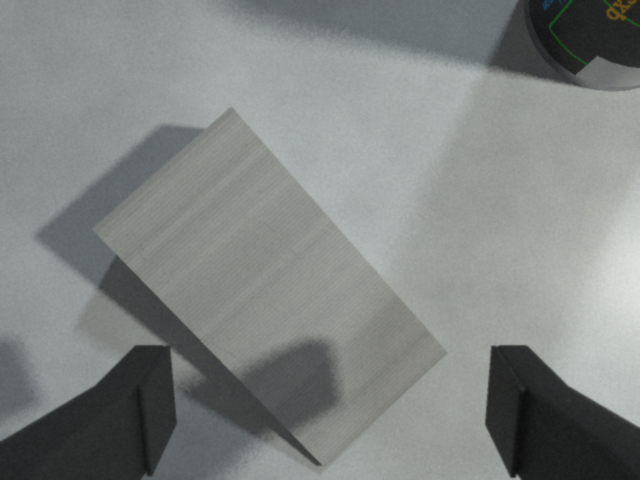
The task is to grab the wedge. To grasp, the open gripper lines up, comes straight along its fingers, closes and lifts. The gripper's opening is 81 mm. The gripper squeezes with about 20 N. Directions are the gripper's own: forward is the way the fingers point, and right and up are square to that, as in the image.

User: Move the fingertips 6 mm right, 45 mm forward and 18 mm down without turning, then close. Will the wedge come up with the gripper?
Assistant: No

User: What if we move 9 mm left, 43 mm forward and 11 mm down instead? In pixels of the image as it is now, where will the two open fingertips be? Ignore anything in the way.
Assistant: (184, 349) and (422, 349)

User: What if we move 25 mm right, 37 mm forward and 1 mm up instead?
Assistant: (283, 324) and (534, 324)

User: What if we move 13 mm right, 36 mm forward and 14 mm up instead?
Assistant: (244, 287) and (500, 287)
